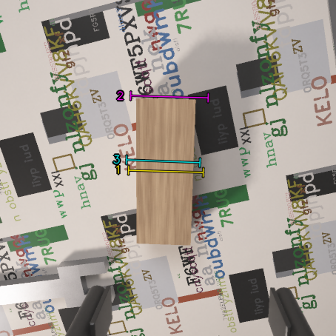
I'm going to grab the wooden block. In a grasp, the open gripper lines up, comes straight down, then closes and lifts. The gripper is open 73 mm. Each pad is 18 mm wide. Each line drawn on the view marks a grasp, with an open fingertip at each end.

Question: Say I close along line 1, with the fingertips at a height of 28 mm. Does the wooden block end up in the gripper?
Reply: Yes.
